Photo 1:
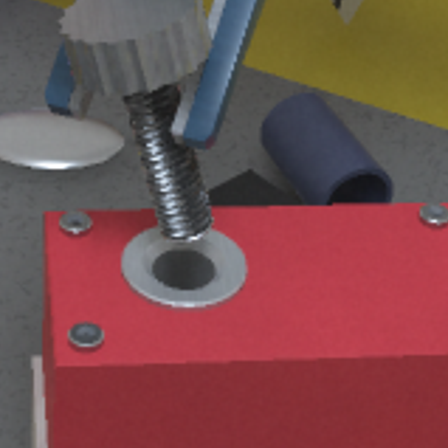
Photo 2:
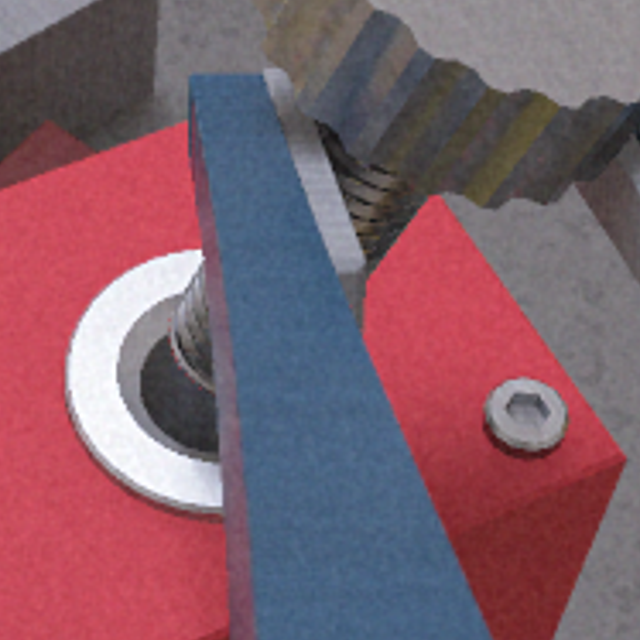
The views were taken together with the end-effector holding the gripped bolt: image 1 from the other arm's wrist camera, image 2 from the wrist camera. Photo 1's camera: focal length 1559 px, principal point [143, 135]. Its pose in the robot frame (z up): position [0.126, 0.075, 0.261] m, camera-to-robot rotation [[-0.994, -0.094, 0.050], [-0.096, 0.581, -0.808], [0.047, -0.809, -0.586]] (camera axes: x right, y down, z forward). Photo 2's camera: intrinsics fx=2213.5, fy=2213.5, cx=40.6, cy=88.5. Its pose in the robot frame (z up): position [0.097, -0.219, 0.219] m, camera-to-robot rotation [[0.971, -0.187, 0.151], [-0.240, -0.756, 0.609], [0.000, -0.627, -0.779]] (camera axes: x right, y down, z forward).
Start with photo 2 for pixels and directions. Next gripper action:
Tilt the gripped bolt's top 17° left and 3° closer to the camera, pivoting on its leading end. Move the gripped bolt 0.7 mm left and 1.6 mm farther from the camera. Then slide it straight in.
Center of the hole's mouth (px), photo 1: [184, 262]
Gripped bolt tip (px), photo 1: [187, 228]
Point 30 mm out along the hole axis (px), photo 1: [195, 126]
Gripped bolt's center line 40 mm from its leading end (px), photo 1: [135, 32]
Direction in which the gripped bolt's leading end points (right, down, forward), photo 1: [0.23, 0.84, 0.49]
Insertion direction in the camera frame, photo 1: [-0.05, 0.81, 0.59]
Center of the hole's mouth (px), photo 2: [218, 372]
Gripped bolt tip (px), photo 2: [230, 345]
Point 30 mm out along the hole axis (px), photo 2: [248, 122]
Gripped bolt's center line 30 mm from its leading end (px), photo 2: [405, 92]
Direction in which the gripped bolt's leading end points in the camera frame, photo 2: [-0.29, 0.60, 0.74]
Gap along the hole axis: 6.4 mm
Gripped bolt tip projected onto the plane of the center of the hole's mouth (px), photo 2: [225, 393]
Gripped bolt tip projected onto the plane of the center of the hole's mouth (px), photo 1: [185, 255]

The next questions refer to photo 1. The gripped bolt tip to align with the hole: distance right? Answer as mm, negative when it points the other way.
-0.1
